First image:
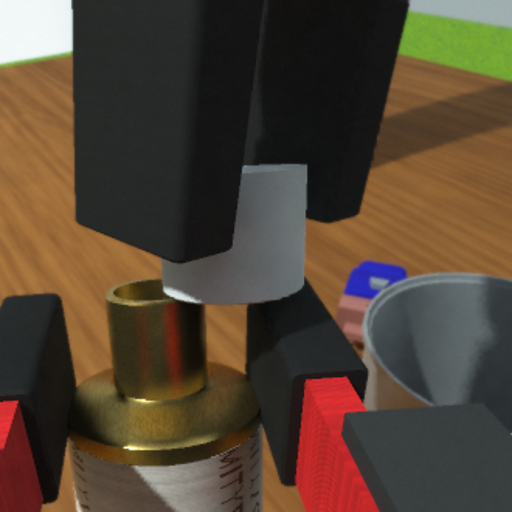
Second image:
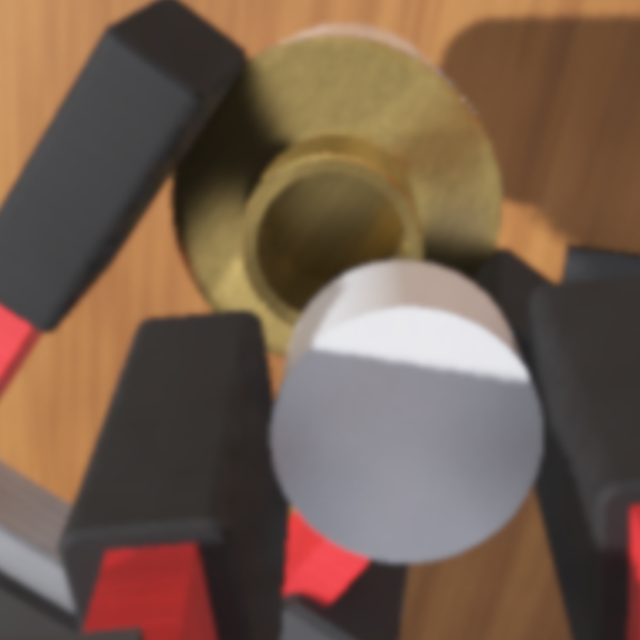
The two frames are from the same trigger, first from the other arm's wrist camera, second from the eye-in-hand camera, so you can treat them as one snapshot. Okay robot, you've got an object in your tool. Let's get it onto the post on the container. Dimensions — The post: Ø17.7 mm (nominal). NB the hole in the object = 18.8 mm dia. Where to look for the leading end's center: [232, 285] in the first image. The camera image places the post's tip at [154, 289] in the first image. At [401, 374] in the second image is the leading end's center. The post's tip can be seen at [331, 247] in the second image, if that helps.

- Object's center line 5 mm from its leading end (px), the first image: [231, 255]
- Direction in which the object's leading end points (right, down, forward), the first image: [0.07, 0.93, 0.35]
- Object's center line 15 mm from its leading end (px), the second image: [406, 427]
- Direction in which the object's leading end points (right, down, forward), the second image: [-0.04, -0.33, 0.94]
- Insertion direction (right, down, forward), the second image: [-0.04, -0.33, 0.94]
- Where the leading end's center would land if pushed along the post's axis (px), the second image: [401, 370]
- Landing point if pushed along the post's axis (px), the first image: [232, 292]
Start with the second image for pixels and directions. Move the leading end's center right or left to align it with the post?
Left
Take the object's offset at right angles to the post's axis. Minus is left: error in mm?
6.7 mm
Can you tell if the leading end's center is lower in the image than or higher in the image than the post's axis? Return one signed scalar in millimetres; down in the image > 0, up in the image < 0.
12.4
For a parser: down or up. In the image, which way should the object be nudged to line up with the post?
up
